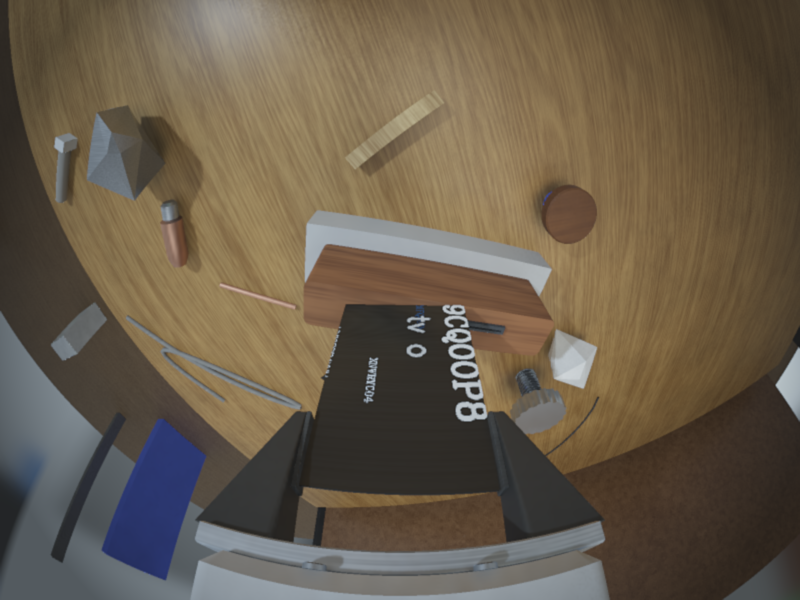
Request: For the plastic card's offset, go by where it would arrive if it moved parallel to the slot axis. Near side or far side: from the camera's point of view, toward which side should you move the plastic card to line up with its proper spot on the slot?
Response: Far side
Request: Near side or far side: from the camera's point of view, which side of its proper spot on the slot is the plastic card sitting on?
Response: Near side
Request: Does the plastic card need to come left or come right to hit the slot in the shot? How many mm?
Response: Right, 21.0 mm
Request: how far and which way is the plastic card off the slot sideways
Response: 21.0 mm left
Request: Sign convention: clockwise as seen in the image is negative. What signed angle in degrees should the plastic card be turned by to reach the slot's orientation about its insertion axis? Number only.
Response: -10
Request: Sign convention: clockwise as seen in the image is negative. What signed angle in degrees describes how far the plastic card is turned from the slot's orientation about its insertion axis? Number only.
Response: 10
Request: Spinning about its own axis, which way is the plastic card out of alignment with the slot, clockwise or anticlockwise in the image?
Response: It's out anticlockwise.
